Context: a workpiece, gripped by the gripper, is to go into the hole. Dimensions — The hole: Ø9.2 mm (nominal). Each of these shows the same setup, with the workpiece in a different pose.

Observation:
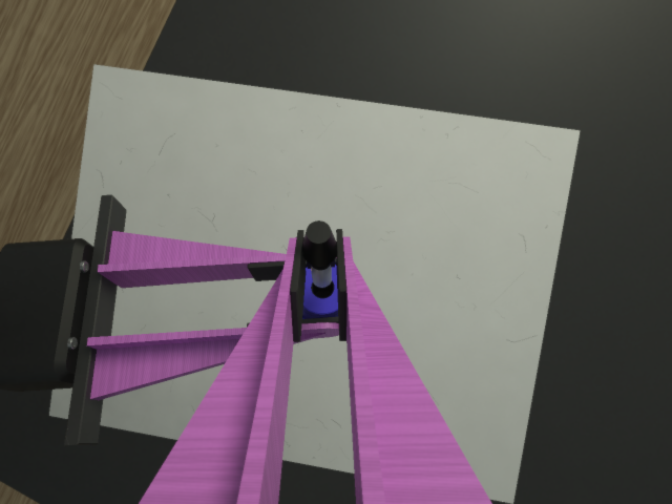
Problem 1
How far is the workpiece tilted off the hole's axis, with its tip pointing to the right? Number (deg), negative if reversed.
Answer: 0

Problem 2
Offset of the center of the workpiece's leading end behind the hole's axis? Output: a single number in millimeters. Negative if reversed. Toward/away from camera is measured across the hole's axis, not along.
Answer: 0.0

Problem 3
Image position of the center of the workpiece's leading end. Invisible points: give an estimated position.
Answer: (322, 278)

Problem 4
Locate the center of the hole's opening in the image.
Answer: (322, 287)

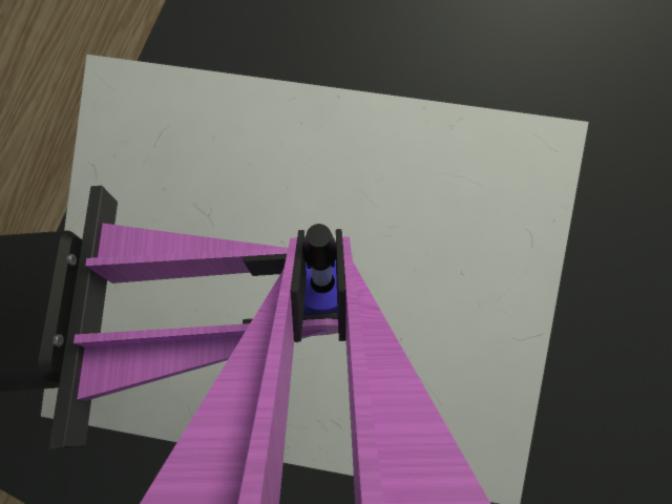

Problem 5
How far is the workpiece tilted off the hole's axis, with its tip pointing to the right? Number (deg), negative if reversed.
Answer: 0

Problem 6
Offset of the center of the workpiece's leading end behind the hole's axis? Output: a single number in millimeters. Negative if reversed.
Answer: 1.8

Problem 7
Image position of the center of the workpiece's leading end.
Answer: (321, 276)

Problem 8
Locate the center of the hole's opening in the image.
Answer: (322, 281)
